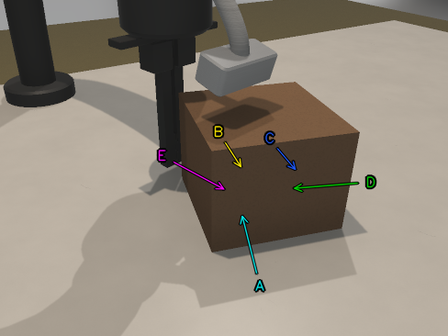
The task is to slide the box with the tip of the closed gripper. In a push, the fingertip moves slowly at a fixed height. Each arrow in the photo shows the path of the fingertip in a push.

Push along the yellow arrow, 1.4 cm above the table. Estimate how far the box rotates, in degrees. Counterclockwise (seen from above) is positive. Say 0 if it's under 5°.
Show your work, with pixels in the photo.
The push goes from [225, 142] to [240, 166].
In the photo, it goes mostly down.
The center of mass is at [257, 158]. Projected to the push's height, it's at [256, 187].
The push's line passes through the center of mass.
Pushing down, through the center of mass, slides it with almost no turn.
Answer: 0
